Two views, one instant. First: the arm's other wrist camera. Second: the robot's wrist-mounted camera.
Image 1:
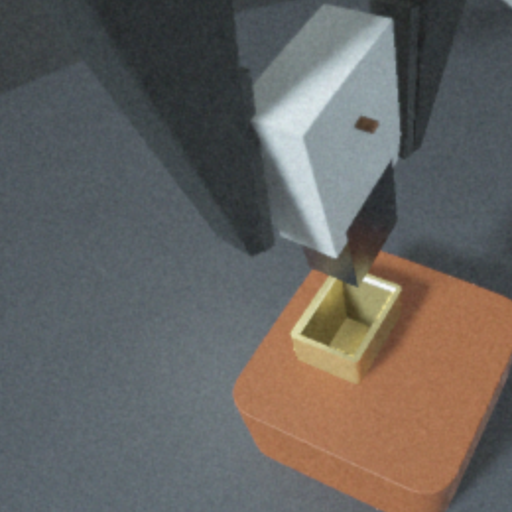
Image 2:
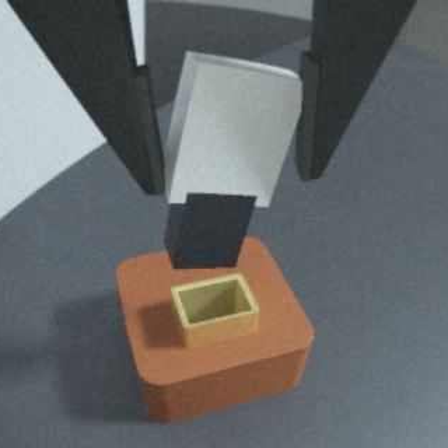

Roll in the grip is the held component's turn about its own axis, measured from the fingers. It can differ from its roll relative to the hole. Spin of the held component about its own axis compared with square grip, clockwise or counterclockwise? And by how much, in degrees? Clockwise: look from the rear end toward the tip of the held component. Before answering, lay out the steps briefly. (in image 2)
Across its tip, its midline runs from [168, 256] to [227, 255]
Square in the fingers, that would run from [168, 252] to [228, 260]
So it's rolled about 14° counterclockwise
Final answer: counterclockwise, 14 degrees
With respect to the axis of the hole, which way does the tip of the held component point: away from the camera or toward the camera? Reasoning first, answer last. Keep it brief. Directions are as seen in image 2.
If it were straight, the held component would be seen about 48° from end-on
It's seen about 55° from end-on
Its rear end leans 55 - 48 = 7° away from the camera, so its tip points toward the camera
Final answer: toward
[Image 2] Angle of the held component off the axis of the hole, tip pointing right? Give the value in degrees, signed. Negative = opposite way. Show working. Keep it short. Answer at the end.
Tip at [198, 256]
50 mm back along its center line: [244, 83]
If it were straight, that would be at [202, 84]
The difference has a component of 42.0 px right
At about 4.59 px/mm, that's 42.0 / 4.59 = 9.2 mm
Its rear end leans asin(9.2 / 50) = 11° that way, so its tip points left
Final answer: -11
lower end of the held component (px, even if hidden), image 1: [354, 245]
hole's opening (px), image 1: [346, 310]
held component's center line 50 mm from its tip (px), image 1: [318, 82]
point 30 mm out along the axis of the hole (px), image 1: [336, 222]
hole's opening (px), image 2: [214, 299]
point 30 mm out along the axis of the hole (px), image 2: [217, 222]
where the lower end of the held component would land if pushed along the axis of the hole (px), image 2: [199, 300]
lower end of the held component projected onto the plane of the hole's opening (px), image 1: [358, 297]
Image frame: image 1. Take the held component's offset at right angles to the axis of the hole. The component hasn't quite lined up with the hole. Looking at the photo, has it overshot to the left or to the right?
It has overshot to the right.
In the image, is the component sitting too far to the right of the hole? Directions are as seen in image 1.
Yes
